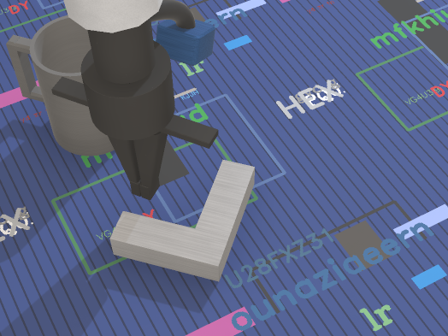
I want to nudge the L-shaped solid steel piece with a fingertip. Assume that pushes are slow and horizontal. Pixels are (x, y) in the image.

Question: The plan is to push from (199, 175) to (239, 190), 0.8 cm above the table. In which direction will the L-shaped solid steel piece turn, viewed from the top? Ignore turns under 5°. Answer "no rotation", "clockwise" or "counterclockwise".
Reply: clockwise
